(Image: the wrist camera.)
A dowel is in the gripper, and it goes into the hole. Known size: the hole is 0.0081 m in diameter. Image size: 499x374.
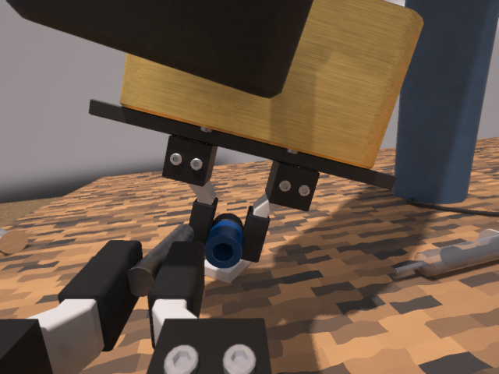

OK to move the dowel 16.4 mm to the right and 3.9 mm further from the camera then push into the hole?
No. Swing the dowel's rear end 6 degrees to the right and 6 degrees further from the camera, pivoting on its tip. Then make that move, and slide it straight in.
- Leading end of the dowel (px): [184, 233]
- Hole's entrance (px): [223, 252]
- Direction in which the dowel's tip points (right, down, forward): [0.06, -0.16, 0.98]
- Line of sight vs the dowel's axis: 27 degrees
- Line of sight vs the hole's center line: 33 degrees
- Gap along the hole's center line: 1.3 mm
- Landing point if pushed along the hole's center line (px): [185, 231]
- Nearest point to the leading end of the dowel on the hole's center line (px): [222, 254]
